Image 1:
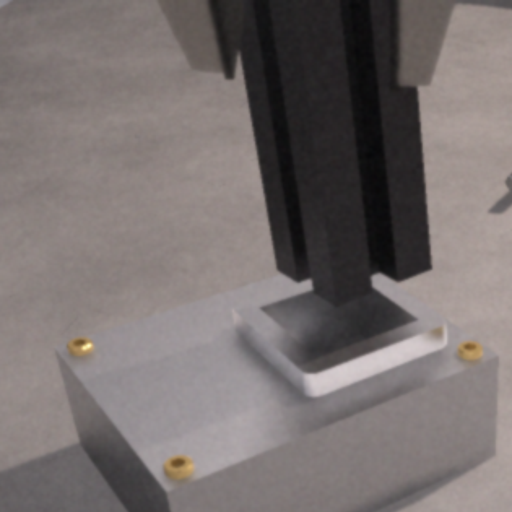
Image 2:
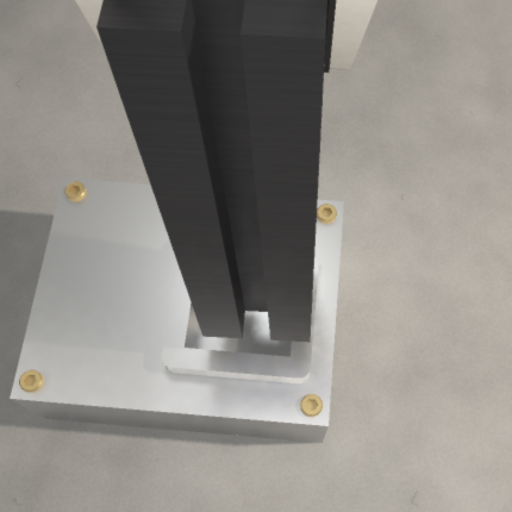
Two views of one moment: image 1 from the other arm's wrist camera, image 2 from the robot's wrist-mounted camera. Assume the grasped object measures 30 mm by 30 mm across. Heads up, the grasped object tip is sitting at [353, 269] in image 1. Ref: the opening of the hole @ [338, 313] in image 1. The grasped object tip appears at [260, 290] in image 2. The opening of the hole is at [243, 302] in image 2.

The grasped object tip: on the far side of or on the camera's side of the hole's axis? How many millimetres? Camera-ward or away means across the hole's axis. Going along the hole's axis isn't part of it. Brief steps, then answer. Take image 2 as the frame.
Image 2: leading end at [260, 290], hole at [243, 302]
Image 1: leading end at [353, 269], hole at [338, 313]
Let g be the gap along the axis, d the offset away from image 2's camera, and s the offset to the right in image 2
s ≈ 5.5 mm
In image 2 it looks 2.5 mm out along the axis: 0.34 g + 0.94 d - 0.04 s = 2.5
In image 1 it looks 11.3 mm out along the axis: 0.87 g + 0.37 d + 0.34 s = 11.3
Solving: g = 11.4 mm, d = -1.2 mm
Final answer: Camera's side, 1.2 mm

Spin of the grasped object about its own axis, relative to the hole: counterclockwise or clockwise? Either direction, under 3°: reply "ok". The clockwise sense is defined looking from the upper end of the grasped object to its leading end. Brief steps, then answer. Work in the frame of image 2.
Across its leading end, its midline runs from [208, 287] to [312, 293]
Matched to the hole, that would run from [209, 286] to [312, 294]
So it's rolled about 2° counterclockwise
Final answer: ok

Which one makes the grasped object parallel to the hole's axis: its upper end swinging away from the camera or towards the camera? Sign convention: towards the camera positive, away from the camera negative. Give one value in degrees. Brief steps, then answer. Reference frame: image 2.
If it were straight, the grasped object would be seen about 21° from end-on
It's seen about 25° from end-on
Its upper end leans 25 - 21 = 4° away from the camera, so its leading end points towards the camera
Final answer: 4
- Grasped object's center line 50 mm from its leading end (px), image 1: [329, 79]
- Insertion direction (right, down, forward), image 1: [0.01, 0.81, 0.58]
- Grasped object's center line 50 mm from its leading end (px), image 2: [250, 195]
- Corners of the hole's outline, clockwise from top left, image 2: [198, 250], [299, 259], [290, 356], [184, 347]
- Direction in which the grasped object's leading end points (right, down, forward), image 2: [-0.02, 0.43, 0.90]
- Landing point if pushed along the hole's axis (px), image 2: [261, 304]
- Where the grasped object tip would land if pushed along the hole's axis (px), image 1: [356, 307]

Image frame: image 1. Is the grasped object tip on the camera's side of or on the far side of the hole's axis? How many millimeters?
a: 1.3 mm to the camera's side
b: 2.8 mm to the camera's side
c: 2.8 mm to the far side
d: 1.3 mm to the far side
c

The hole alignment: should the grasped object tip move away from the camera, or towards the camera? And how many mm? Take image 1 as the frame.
Towards, 2.8 mm
